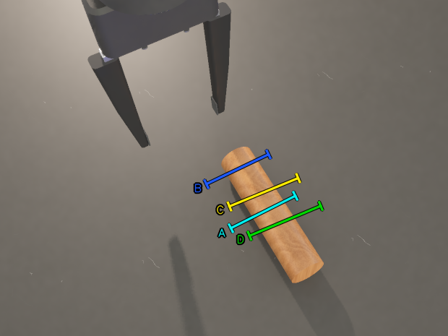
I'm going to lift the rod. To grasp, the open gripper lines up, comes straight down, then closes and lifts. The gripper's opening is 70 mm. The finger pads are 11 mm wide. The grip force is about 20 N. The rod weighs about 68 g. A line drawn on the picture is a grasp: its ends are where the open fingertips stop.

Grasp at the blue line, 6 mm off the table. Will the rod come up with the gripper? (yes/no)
yes
